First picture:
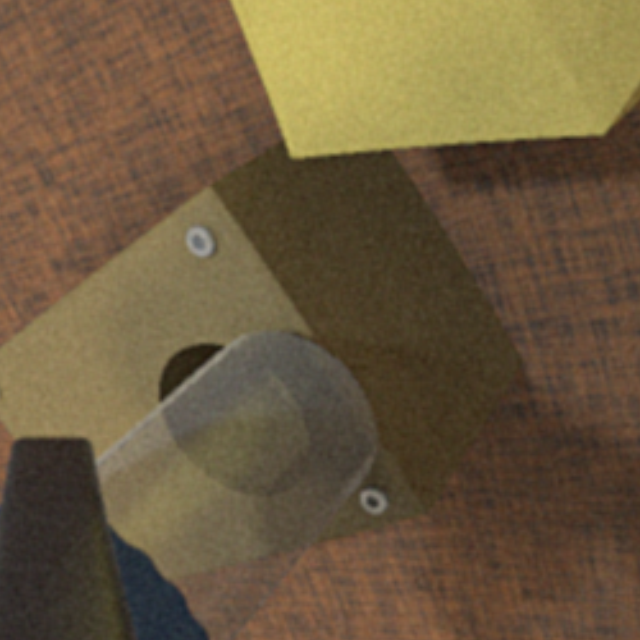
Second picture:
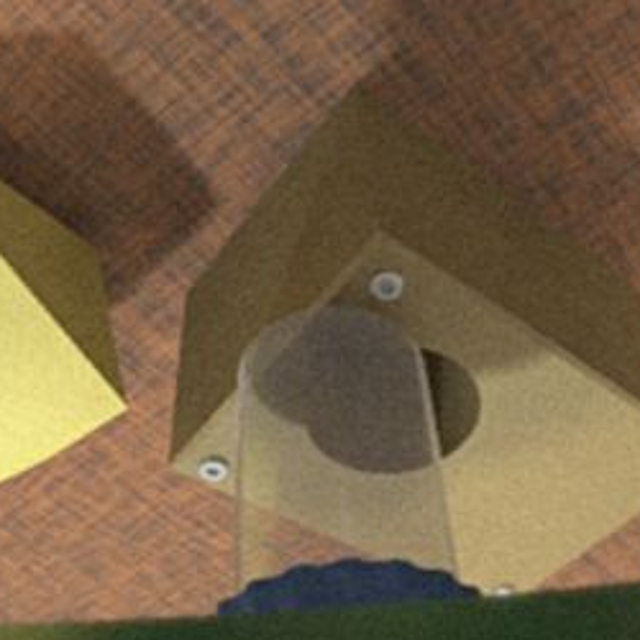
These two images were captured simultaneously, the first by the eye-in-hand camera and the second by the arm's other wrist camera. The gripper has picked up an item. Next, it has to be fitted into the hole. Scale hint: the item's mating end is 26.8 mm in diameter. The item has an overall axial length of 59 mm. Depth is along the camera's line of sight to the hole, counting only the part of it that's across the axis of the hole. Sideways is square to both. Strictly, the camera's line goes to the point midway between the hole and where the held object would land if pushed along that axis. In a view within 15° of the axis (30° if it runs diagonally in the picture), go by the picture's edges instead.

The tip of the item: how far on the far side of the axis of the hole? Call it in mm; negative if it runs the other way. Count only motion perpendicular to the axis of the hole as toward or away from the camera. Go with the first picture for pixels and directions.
-12.5
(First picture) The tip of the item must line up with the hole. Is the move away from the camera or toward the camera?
away
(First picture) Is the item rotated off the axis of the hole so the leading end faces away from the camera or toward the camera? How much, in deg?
0 degrees
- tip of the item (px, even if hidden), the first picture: [294, 412]
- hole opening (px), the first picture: [231, 422]
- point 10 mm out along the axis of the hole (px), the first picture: [194, 458]
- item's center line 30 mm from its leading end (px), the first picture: [173, 538]
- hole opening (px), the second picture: [393, 414]
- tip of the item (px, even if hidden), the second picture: [331, 374]
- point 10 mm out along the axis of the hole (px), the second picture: [400, 462]
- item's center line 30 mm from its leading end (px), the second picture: [343, 540]
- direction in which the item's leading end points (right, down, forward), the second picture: [-0.03, -0.73, 0.69]
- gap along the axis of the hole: 1.3 mm
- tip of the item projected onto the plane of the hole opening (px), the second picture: [330, 368]
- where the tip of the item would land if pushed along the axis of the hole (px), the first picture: [299, 407]
